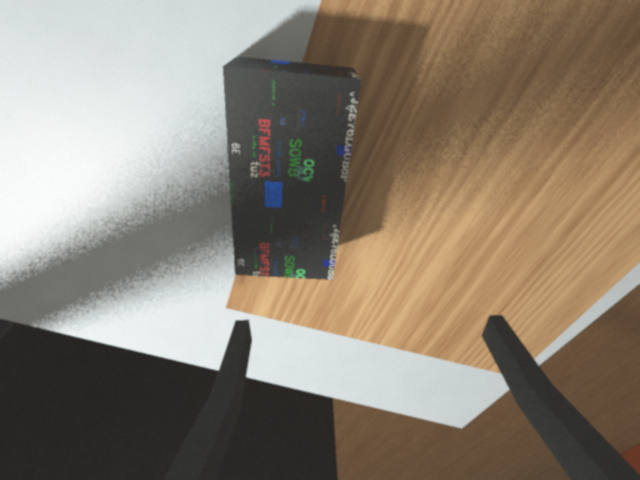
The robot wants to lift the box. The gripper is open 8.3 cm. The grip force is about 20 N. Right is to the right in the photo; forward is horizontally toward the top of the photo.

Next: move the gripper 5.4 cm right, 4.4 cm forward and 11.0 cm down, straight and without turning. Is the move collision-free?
No

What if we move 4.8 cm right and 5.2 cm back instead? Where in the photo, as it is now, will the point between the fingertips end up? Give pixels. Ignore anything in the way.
[469, 407]

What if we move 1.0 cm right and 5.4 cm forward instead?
[421, 187]

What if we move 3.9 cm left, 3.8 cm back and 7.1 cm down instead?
[280, 281]

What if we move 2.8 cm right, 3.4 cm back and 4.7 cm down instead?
[404, 301]

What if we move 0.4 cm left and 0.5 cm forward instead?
[359, 318]

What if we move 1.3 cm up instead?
[374, 359]

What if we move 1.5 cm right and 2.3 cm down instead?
[398, 284]

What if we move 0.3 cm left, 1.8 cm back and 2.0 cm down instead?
[351, 321]
